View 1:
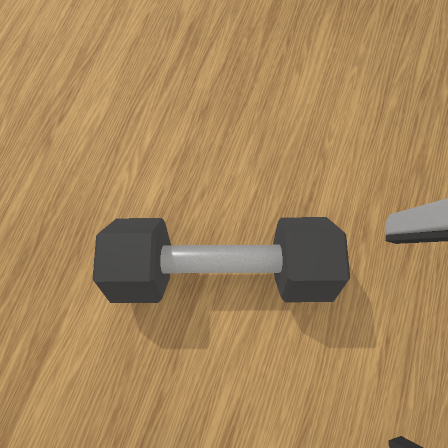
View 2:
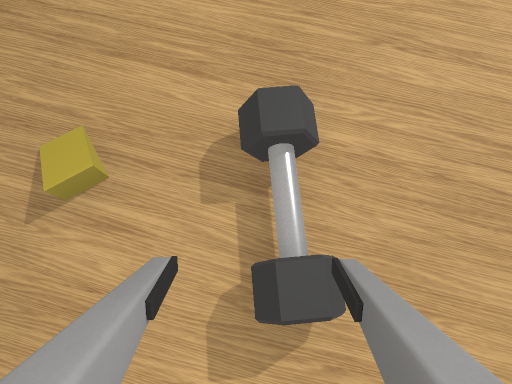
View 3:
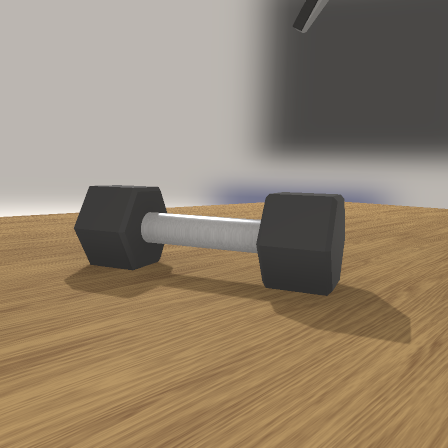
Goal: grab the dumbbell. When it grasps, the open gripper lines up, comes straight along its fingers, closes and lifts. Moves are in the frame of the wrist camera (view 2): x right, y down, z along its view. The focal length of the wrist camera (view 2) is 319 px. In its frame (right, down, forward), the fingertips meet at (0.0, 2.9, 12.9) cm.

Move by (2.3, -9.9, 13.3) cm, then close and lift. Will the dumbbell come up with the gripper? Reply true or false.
false

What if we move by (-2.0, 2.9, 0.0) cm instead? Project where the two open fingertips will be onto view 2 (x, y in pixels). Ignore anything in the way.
(127, 336) and (280, 337)

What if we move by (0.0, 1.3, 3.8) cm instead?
(195, 271) and (314, 272)

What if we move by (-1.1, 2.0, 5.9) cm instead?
(183, 274) and (289, 275)

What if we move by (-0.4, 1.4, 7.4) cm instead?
(200, 259) and (298, 260)

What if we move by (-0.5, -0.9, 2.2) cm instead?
(179, 233) and (310, 234)

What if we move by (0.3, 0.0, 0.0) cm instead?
(185, 263) and (338, 264)

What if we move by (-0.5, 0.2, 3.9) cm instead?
(186, 249) and (303, 250)
